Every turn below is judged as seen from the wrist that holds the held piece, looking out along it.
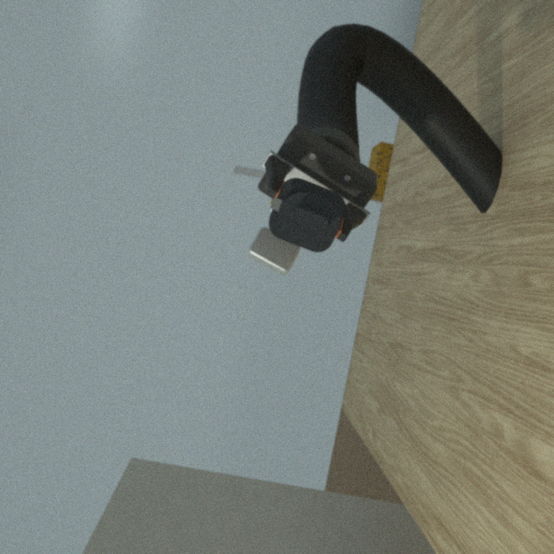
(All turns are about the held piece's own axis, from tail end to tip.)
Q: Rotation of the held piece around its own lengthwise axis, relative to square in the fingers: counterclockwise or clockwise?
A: clockwise
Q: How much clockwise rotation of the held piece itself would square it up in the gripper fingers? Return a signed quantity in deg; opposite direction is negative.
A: -10
